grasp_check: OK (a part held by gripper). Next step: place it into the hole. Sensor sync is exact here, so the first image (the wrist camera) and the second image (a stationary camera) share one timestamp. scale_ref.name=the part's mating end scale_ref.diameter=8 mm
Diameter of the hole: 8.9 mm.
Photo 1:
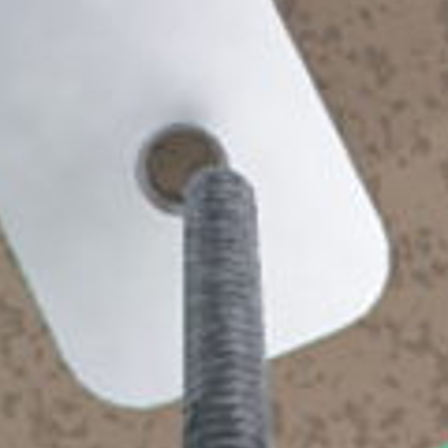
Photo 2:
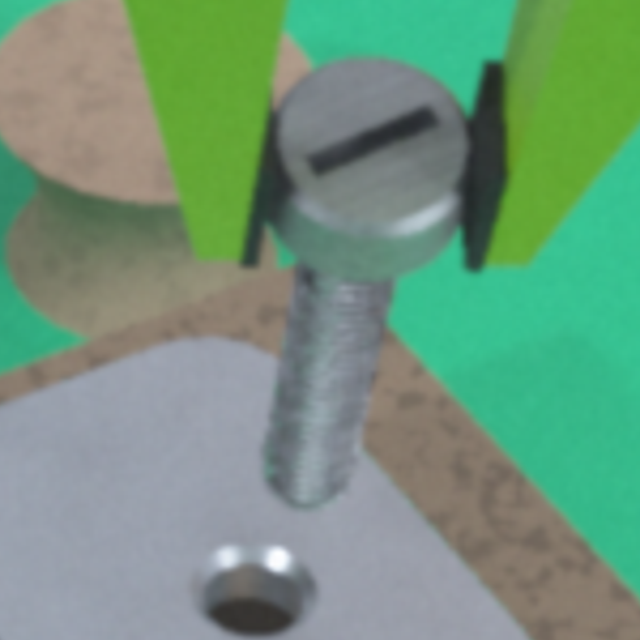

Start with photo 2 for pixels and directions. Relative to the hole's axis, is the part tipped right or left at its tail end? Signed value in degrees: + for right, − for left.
2
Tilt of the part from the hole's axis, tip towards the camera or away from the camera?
away
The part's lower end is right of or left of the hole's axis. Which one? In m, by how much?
0.0034 m right
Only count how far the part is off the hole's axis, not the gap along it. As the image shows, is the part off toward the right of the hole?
Yes
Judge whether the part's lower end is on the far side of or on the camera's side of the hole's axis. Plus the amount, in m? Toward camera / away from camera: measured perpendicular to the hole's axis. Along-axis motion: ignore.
0.0020 m to the far side
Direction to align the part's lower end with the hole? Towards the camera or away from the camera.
towards
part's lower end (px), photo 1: (219, 196)
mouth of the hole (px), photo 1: (182, 170)
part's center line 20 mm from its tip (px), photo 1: (223, 326)
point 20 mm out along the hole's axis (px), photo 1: (186, 228)
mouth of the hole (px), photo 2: (253, 591)
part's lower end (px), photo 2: (306, 471)
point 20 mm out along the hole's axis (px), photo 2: (269, 424)
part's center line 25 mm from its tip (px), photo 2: (334, 331)
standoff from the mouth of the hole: 0.0131 m
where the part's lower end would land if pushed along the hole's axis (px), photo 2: (294, 579)
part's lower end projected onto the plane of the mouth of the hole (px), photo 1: (215, 160)
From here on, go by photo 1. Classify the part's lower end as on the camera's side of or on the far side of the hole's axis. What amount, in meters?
0.0009 m to the camera's side
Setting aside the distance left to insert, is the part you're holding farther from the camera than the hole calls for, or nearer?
Nearer
